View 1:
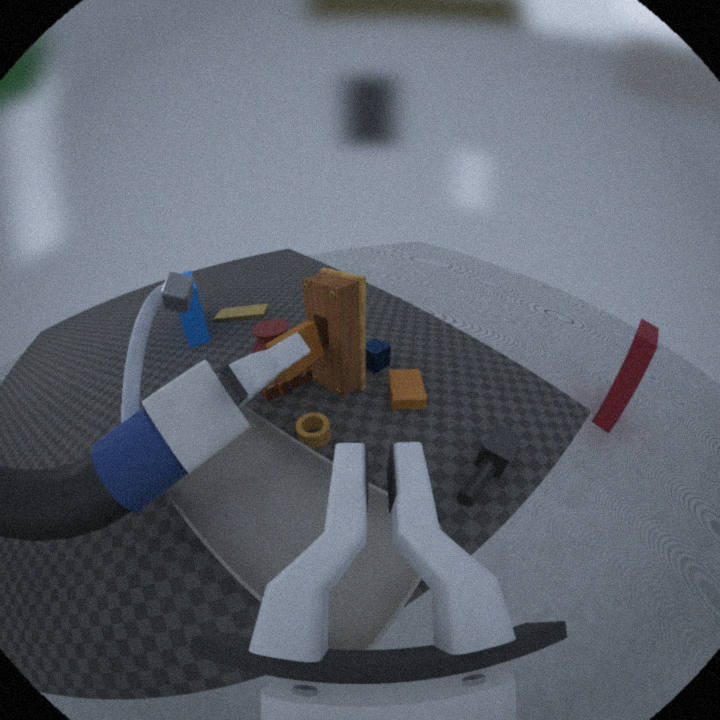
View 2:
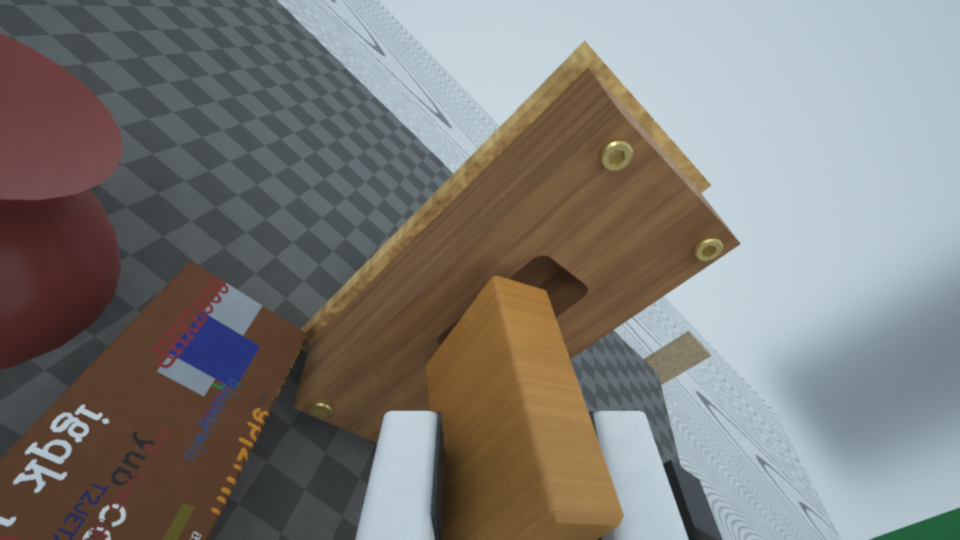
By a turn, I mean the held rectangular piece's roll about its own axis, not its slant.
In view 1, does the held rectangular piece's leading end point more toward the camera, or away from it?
away
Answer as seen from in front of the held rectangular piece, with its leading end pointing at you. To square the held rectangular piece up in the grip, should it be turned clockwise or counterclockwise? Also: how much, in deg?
clockwise, 29.5 degrees
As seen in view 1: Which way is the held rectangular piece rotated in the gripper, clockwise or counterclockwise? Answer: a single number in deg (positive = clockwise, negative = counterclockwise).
29.5
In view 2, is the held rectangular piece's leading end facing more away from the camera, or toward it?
away
